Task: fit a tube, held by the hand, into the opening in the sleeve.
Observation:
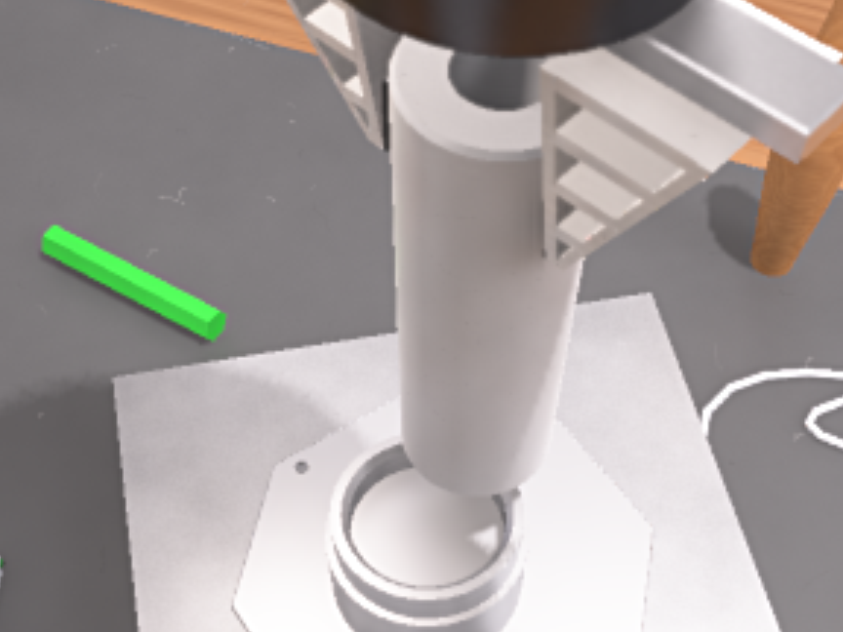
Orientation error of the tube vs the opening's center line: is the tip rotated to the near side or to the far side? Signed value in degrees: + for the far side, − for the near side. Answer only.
2.1
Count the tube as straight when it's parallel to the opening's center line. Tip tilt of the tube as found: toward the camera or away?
As found, the tip is tilted 2.1° away from the camera.
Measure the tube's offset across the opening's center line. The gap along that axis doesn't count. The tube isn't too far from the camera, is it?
Yes, it is.
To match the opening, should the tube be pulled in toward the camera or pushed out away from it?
Pulled in
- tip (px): [476, 430]
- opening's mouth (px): [427, 512]
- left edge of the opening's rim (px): [348, 509]
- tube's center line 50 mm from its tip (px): [484, 309]
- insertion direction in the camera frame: [-0.03, 0.48, 0.88]
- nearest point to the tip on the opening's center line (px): [427, 488]
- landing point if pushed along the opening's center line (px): [474, 455]
